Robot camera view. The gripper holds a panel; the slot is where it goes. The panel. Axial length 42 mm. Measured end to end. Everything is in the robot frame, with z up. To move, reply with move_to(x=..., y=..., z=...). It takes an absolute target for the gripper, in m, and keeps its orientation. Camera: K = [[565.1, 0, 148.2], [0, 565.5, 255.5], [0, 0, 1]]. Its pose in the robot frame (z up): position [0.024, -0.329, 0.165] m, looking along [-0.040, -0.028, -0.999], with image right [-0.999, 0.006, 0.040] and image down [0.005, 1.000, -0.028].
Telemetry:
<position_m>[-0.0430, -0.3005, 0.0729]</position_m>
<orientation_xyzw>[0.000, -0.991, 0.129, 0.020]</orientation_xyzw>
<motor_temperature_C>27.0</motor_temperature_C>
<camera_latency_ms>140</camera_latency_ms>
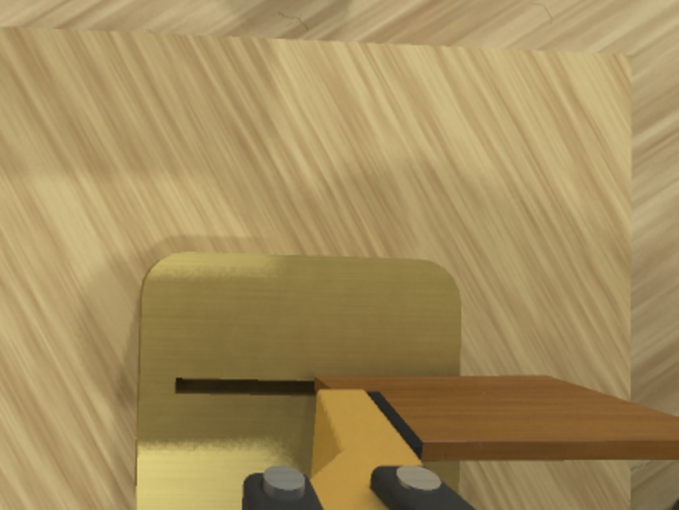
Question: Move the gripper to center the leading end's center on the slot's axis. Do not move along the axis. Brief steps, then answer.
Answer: Now at [-0.0430, -0.3005, 0.0729]
Move by [0.0306, 0.0013, 0.0000]
x: -0.0430 + 0.0306 = -0.0124
y: -0.3005 + 0.0013 = -0.2992
z: 0.0729 + 0.0000 = 0.0729
Final answer: move_to(x=-0.0124, y=-0.2992, z=0.0729)
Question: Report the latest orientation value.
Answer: [0.000, -0.991, 0.129, 0.020]
